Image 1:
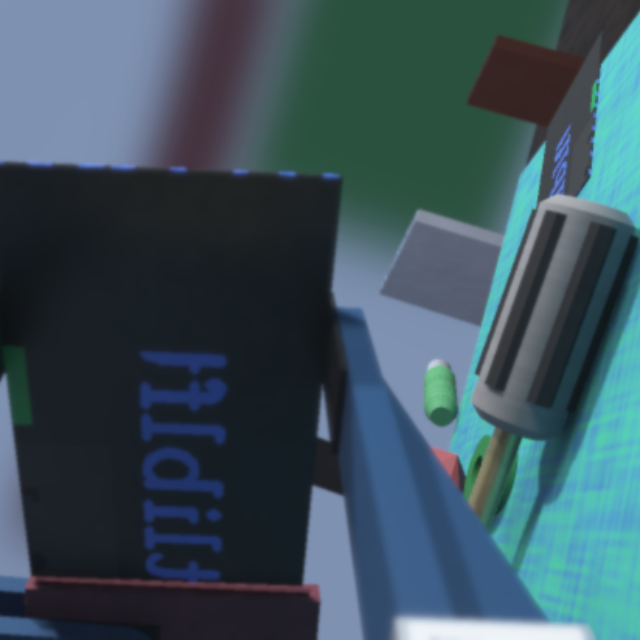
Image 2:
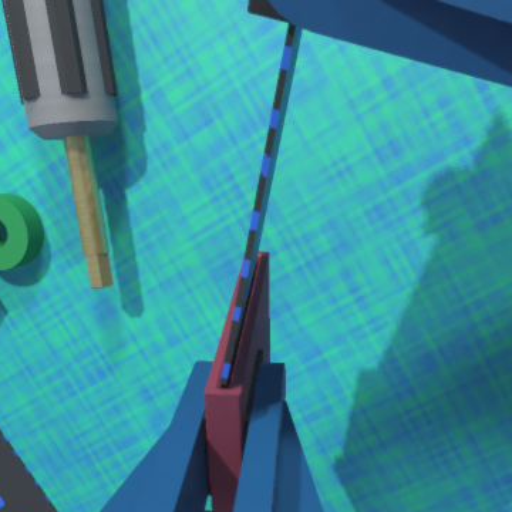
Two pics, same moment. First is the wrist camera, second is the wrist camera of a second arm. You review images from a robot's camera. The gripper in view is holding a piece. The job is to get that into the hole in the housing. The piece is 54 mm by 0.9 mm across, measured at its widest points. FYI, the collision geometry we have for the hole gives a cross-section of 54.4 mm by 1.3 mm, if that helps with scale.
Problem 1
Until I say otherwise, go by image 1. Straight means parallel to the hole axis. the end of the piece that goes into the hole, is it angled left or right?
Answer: right
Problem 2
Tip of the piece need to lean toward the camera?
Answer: Yes
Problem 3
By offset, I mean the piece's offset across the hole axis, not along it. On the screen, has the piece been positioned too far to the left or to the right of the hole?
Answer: It has been positioned too far to the left.
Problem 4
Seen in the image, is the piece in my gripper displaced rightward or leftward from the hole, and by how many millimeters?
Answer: Leftward, 1.4 mm
